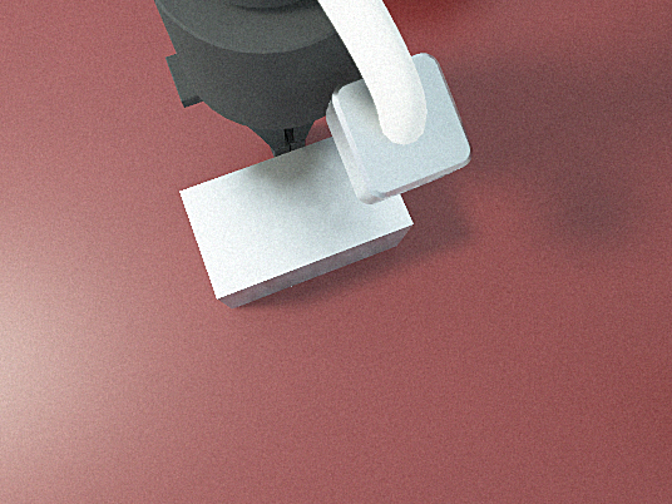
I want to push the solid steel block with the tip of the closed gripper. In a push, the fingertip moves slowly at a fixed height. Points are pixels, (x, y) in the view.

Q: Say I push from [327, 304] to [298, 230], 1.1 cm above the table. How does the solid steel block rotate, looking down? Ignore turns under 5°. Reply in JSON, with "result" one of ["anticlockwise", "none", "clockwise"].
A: {"result": "none"}
